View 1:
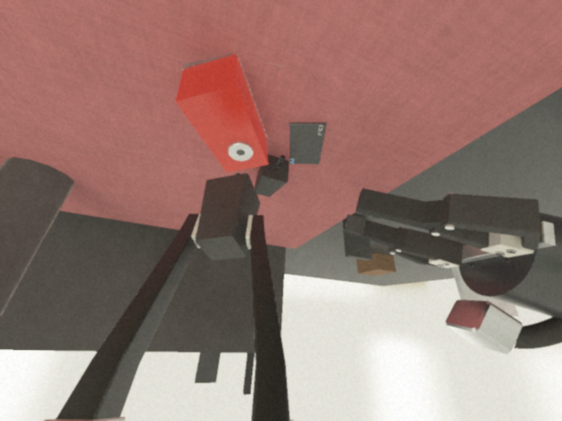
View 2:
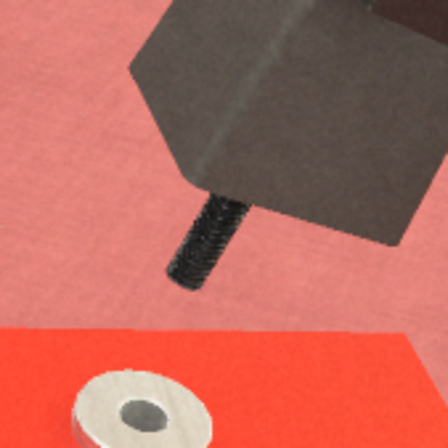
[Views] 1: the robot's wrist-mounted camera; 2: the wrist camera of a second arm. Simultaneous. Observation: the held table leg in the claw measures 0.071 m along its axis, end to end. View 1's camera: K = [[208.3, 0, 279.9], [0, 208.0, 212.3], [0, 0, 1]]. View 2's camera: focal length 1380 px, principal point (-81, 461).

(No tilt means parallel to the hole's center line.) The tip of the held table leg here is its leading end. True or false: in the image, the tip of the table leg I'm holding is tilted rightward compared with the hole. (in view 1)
True

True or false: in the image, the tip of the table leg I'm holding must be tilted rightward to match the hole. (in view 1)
False

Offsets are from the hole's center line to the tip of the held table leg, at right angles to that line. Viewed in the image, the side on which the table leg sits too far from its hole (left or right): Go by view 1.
Left

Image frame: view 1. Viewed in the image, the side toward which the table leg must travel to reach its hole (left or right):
Right

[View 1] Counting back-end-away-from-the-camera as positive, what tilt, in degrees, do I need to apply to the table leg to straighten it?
14 degrees

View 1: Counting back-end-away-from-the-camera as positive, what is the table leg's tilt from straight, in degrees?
-14 degrees

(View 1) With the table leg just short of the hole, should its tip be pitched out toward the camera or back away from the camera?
Out toward the camera
